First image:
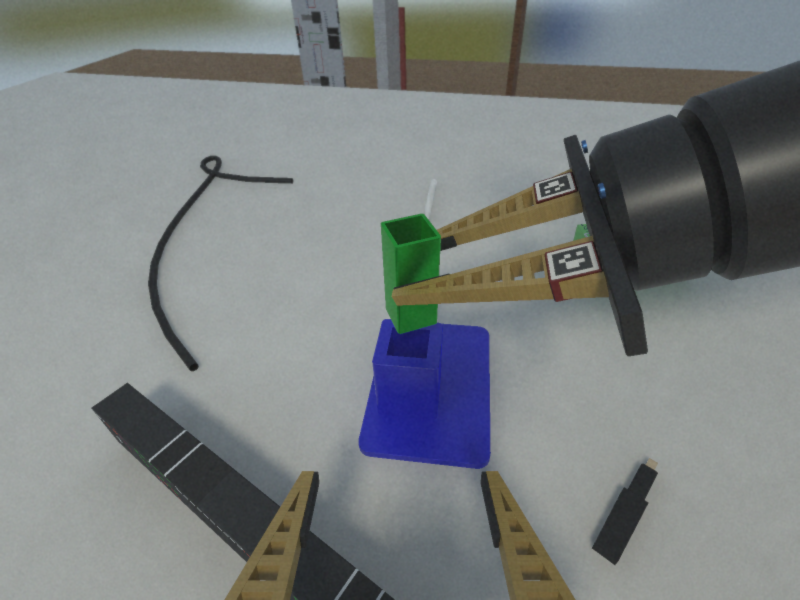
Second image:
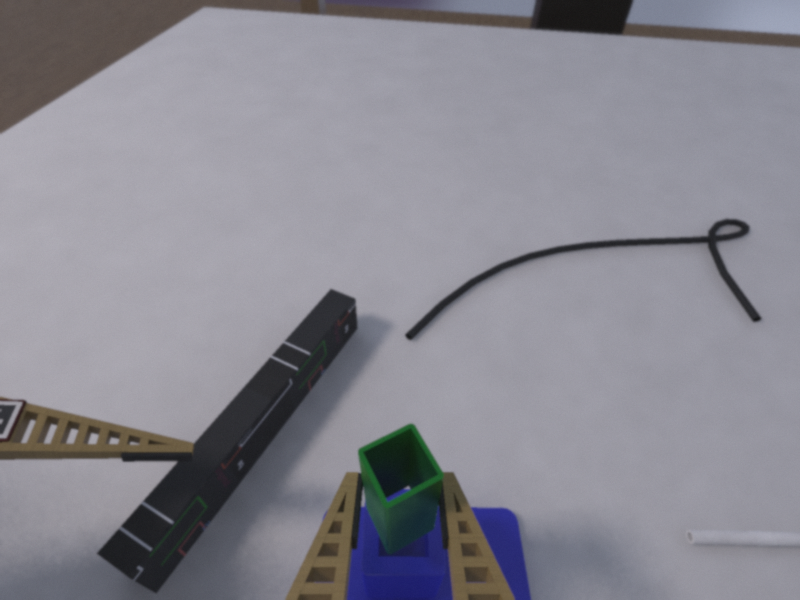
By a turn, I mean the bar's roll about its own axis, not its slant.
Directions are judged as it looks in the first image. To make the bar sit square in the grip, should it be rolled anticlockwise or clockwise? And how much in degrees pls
Clockwise, 28°
